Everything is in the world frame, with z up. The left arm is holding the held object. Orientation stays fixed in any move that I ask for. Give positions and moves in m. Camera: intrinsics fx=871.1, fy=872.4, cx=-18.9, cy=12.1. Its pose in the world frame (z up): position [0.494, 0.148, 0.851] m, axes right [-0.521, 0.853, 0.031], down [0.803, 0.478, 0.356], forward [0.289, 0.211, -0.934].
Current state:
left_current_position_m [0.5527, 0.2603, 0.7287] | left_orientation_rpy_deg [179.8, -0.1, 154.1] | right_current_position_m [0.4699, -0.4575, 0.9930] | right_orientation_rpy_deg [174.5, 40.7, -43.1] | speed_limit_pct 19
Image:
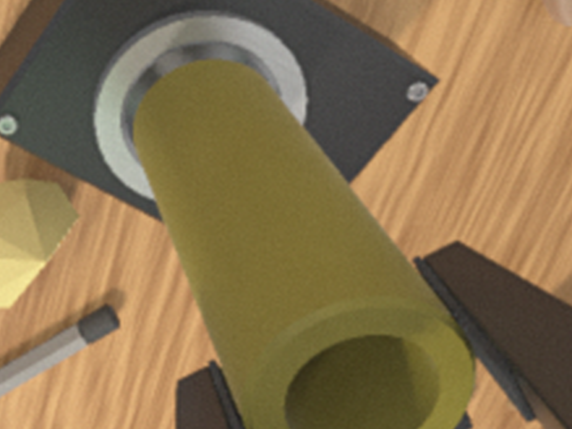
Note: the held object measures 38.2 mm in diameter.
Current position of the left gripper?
[0.5527, 0.2603, 0.7287]
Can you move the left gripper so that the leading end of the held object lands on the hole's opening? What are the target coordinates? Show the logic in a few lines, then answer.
Now at [0.5527, 0.2603, 0.7287]
Move by [-0.0004, -0.0002, -0.0058]
x: 0.5527 - 0.0004 = 0.5523
y: 0.2603 - 0.0002 = 0.2601
z: 0.7287 - 0.0058 = 0.7229
Answer: [0.5523, 0.2601, 0.7229]
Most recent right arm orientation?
[174.5, 40.7, -43.1]
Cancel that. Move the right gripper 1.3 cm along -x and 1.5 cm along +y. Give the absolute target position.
[0.4569, -0.4425, 0.9930]
